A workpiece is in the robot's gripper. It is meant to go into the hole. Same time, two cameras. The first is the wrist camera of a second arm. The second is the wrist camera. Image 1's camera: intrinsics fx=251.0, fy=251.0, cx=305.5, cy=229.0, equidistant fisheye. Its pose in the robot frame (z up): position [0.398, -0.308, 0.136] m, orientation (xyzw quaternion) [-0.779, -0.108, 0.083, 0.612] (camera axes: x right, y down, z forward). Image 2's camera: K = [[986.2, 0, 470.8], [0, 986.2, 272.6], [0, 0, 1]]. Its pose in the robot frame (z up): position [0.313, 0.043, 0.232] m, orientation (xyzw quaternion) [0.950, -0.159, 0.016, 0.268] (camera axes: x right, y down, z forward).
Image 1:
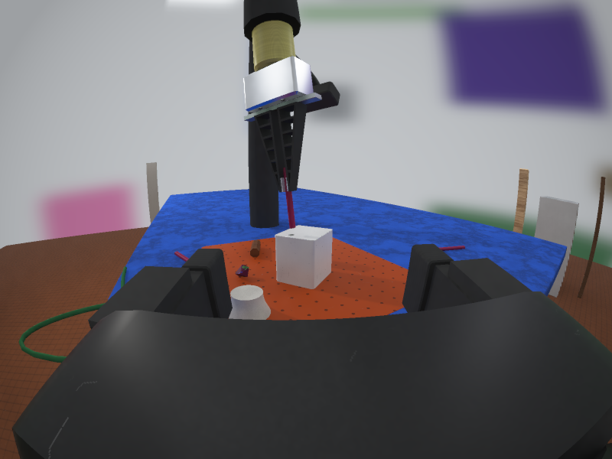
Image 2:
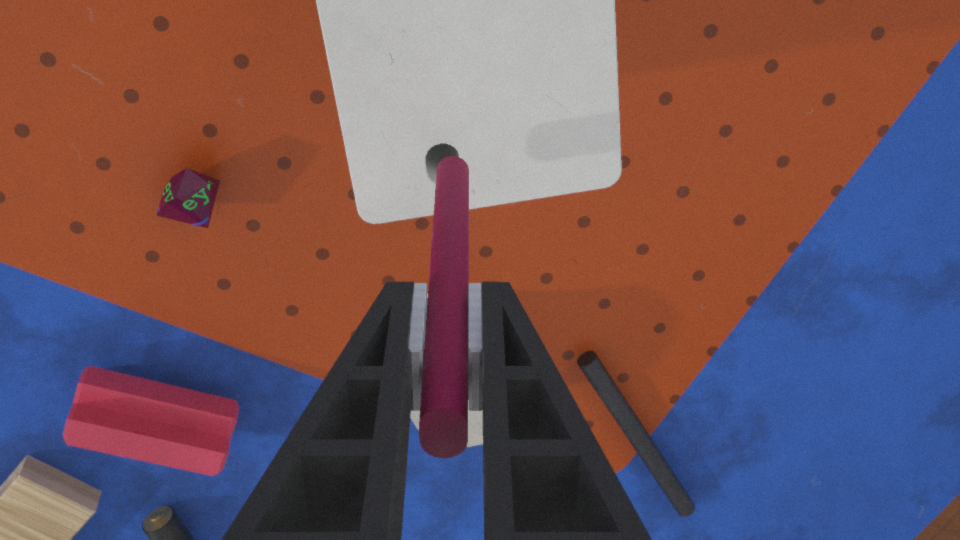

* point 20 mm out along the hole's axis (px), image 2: [453, 211]
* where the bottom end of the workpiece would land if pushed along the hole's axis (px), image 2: [448, 157]
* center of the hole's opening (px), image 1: [291, 234]
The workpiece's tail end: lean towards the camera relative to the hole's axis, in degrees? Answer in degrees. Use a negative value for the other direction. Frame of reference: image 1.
-3.0
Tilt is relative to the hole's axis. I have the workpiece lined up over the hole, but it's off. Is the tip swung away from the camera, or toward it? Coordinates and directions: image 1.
Toward the camera.
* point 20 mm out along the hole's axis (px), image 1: [291, 218]
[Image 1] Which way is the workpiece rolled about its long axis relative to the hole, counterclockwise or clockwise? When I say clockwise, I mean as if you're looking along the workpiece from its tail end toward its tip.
clockwise
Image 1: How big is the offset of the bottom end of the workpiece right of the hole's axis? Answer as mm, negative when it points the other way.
1.7
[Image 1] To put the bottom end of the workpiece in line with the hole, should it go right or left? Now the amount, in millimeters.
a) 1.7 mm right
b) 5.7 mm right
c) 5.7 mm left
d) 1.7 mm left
d
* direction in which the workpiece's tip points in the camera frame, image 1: [0.10, 0.98, 0.19]
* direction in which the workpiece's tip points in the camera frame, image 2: [0.00, -0.52, 0.85]
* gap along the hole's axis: 8.4 mm
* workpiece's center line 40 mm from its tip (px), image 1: [288, 194]
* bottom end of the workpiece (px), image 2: [452, 175]
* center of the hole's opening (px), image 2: [443, 164]
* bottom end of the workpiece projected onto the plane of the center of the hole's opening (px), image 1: [292, 234]
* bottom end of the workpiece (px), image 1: [292, 227]
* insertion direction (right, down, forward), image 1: [0.00, 0.97, 0.24]
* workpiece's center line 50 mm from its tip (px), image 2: [447, 333]
